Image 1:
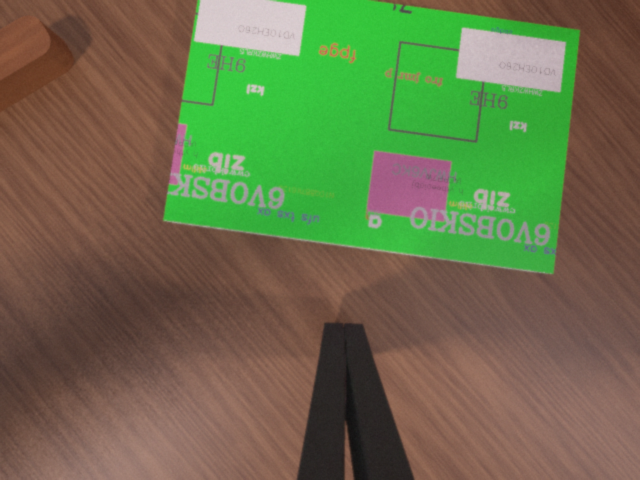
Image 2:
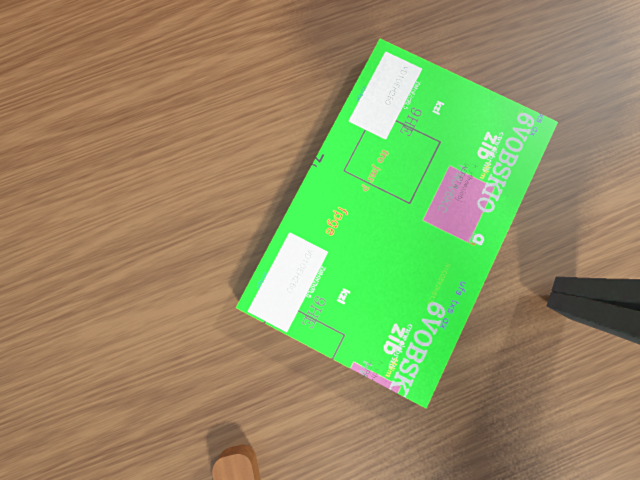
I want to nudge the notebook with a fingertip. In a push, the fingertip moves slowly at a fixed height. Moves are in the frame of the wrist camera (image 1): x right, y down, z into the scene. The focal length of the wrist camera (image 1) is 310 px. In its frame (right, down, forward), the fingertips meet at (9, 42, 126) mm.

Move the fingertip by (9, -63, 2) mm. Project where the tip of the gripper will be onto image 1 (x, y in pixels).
(364, 189)

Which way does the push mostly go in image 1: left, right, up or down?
up

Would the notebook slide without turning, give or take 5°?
Yes.

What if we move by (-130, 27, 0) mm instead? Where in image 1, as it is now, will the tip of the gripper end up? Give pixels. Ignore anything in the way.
(20, 411)

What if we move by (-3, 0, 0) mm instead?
(335, 343)

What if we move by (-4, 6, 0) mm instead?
(331, 358)

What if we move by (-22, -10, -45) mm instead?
(269, 361)

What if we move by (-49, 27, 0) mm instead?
(221, 409)

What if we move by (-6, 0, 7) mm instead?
(327, 337)
